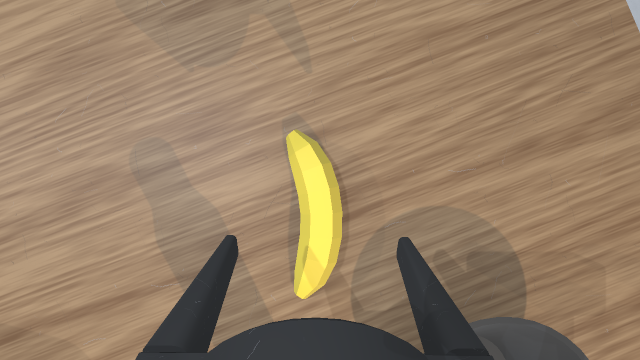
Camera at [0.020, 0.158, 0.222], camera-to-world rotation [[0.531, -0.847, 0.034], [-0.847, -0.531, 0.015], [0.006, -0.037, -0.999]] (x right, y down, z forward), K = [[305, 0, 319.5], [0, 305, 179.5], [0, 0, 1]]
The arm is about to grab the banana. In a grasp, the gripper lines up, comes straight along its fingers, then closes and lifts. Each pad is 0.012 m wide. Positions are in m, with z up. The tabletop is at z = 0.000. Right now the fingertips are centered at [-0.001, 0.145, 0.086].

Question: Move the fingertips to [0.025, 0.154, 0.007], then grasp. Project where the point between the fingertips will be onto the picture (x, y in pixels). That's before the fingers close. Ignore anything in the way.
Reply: [327, 187]

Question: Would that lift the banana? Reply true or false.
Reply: true

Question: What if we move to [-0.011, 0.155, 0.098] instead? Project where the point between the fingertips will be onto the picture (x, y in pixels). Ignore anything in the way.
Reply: [282, 258]

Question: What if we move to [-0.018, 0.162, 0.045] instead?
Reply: [277, 242]
